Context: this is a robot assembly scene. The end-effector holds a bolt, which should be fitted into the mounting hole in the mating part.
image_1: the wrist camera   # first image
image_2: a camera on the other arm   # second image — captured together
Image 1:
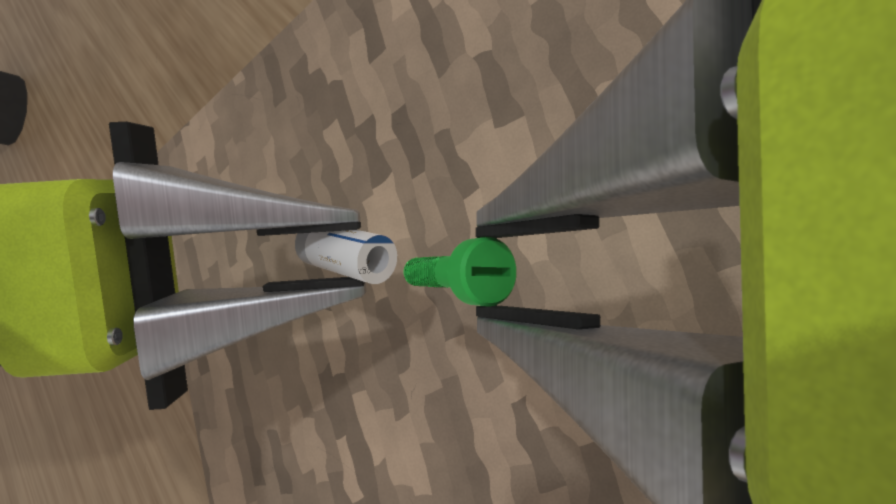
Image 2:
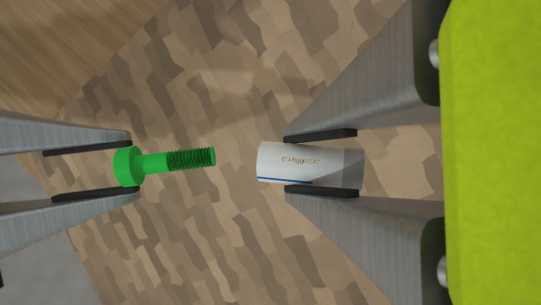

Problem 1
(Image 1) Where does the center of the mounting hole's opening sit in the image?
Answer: [377, 259]
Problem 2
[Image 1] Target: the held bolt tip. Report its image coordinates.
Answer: [415, 271]
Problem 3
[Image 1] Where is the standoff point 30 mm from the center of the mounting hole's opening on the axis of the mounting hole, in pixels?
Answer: [447, 277]
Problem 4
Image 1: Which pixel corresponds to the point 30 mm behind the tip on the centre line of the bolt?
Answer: [477, 271]
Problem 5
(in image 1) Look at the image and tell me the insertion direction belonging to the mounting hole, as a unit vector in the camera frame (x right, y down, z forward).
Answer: [-0.70, -0.15, 0.69]
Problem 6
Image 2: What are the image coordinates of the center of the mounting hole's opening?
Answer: [261, 161]
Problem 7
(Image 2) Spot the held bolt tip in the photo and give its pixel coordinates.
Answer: [214, 156]
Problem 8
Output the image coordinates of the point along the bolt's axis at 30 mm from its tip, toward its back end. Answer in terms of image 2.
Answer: [135, 165]
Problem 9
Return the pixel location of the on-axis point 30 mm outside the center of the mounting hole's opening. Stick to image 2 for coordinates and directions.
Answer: [187, 154]
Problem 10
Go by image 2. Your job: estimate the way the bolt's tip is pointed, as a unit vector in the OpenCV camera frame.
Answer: [0.99, -0.12, 0.02]
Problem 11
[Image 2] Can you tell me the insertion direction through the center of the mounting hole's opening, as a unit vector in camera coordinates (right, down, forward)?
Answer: [0.98, 0.08, -0.20]
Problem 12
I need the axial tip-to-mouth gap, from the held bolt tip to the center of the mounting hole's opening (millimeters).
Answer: 18.5 mm
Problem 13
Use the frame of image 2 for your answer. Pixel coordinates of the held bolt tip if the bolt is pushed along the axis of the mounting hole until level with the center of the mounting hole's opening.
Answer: [260, 160]
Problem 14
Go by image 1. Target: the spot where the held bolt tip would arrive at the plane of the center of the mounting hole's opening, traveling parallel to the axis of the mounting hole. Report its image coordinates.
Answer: [374, 261]
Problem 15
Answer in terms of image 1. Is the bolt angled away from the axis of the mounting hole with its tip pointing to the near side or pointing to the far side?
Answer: Far side
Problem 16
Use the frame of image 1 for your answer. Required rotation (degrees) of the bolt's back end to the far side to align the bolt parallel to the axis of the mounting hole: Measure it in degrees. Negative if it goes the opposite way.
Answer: 16
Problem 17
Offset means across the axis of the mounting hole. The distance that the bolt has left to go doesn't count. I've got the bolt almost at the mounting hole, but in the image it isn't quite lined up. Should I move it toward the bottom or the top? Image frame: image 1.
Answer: top
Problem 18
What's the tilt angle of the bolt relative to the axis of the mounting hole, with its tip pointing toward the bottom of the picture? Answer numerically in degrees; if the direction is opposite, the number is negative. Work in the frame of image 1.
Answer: 7
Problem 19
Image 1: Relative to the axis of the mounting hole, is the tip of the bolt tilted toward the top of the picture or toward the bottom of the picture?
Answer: Down
